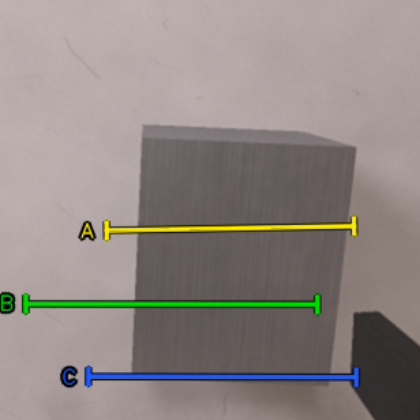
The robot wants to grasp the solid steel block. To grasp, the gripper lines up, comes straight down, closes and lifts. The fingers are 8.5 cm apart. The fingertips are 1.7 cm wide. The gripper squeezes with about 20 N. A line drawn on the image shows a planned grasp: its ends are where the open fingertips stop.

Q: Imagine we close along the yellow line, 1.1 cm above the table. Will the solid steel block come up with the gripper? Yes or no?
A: Yes
